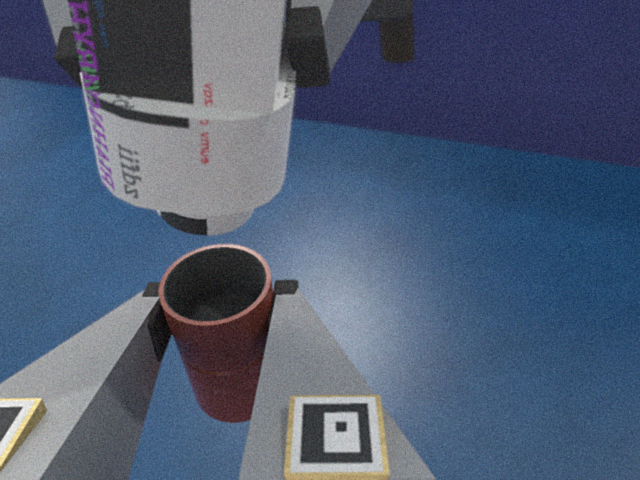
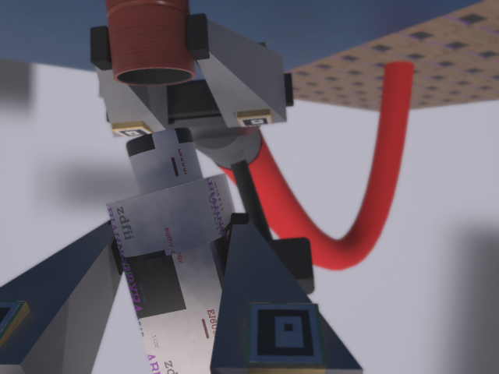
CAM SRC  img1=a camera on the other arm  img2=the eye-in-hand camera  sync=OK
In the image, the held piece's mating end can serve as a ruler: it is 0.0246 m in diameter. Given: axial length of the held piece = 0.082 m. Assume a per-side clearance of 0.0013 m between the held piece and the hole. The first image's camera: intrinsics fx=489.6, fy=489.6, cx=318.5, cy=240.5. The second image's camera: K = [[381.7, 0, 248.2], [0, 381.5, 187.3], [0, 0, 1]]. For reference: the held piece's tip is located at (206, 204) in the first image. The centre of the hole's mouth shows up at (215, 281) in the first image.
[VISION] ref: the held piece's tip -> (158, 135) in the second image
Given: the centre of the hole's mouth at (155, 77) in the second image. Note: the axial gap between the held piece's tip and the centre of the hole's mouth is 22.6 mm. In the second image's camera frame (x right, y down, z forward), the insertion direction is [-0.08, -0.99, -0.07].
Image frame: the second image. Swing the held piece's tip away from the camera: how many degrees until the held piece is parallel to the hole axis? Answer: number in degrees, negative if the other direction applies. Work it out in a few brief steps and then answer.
If it were straight, the held piece would be seen about 85° from end-on
It's seen about 83° from end-on
Its rear end leans 85 - 83 = 2° toward the camera, so its tip points away from the camera
So: -2
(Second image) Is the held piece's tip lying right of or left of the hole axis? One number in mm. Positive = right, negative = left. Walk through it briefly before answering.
Tip at (158, 135), hole at (155, 77)
Gap along the axis ≈ 22.6 mm
Pushed straight in, it lands at (152, 74)
Its miss has a component of 3.0 px left
Scale that way ≈ 2.73 px/mm
Offset = 3.0 / 2.73 = 1.1 mm
So: -1.1
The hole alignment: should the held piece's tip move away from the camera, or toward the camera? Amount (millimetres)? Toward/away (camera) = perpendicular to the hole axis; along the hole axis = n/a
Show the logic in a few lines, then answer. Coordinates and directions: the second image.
The second image: tip at (158, 135), hole at (155, 77)
The first image: tip at (206, 204), hole at (215, 281)
Let g be the gap along the axis, d the offset away from the second image's camera, and s the offset to the right in the second image
s ≈ -1.1 mm
In the second image it looks 20.9 mm out along the axis: 0.98 g + 0.22 d = 20.9
In the first image it looks 19.4 mm out along the axis: 0.71 g - 0.55 d - 0.44 s = 19.4
Solving: g = 22.5 mm, d = -5.3 mm
So: 5.3 mm away
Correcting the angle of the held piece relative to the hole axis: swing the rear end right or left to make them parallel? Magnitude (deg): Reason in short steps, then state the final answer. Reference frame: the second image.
Tip at (158, 135)
50 mm back along its center line: (192, 263)
If it were straight, that would be at (170, 266)
The difference has a component of 22.0 px right
At about 2.67 px/mm, that's 22.0 / 2.67 = 8.2 mm
Its rear end leans asin(8.2 / 50) = 9° that way, so its tip points left
So: 9° left
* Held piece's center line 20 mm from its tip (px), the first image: (205, 135)
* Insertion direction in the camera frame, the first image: [0.03, 0.75, 0.66]
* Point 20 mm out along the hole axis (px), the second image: (160, 130)
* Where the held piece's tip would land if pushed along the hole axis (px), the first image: (220, 267)
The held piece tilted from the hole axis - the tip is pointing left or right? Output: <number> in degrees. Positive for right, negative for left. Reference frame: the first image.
-9
